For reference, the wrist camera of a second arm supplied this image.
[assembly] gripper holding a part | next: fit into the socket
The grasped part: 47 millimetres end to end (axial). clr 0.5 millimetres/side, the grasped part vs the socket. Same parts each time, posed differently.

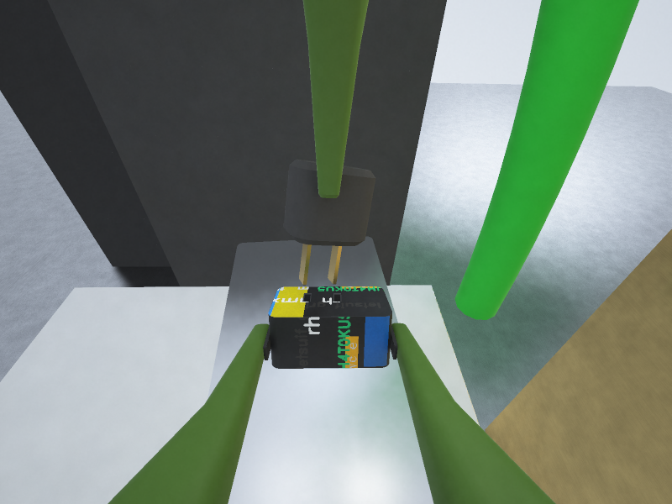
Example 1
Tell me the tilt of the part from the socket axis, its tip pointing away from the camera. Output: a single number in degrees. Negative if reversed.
-0.1
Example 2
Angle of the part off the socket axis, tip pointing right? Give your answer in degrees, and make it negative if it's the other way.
-7.9
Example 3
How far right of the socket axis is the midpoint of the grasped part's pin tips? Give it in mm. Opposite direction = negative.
-1.9
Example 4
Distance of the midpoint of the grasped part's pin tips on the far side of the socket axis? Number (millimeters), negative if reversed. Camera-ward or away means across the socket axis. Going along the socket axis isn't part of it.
-0.5

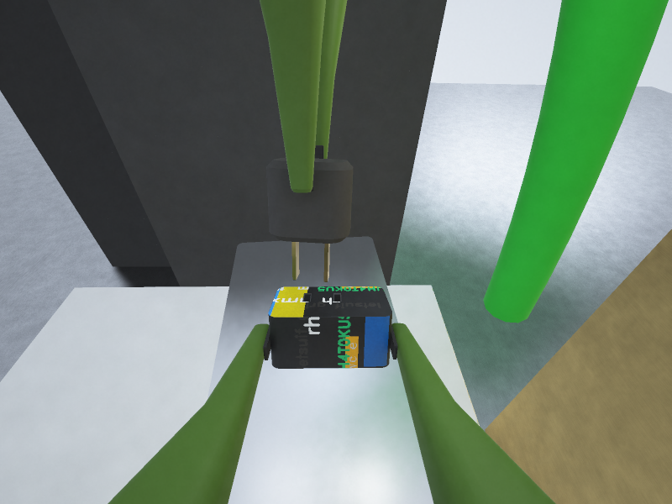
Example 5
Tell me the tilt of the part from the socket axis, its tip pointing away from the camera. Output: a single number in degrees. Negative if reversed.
2.5
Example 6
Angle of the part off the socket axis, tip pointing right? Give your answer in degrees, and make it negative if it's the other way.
-1.3
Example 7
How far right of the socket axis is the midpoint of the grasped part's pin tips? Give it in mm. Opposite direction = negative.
-4.5
